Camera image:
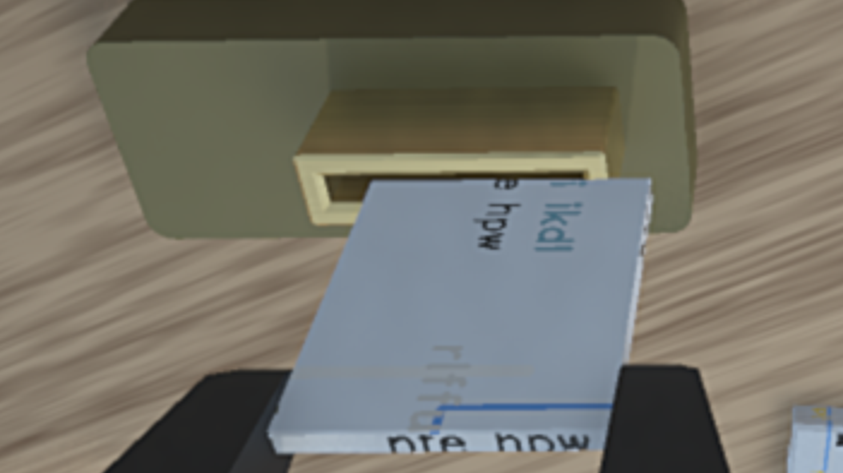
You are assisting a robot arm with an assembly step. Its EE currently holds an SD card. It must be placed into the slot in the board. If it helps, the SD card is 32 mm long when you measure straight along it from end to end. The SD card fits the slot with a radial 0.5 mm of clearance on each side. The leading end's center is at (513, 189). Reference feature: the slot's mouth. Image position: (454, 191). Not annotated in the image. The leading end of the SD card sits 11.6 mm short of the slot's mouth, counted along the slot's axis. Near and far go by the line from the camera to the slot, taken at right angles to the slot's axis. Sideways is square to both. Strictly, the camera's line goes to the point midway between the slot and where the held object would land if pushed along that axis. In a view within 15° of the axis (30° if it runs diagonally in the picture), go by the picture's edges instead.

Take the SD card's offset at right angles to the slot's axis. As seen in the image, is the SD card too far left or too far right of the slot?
Too far right
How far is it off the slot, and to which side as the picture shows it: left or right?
5 mm to the right
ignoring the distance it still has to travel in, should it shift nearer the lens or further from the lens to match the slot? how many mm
further from the lens, 10 mm
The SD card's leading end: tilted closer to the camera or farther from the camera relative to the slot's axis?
closer
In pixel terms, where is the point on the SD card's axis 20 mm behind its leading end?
(472, 334)
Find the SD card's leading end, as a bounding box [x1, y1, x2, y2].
[372, 177, 652, 200]
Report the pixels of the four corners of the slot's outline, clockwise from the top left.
(320, 178), (582, 175), (586, 203), (328, 206)
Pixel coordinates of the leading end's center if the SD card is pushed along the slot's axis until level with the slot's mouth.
(532, 124)
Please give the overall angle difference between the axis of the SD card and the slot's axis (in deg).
2
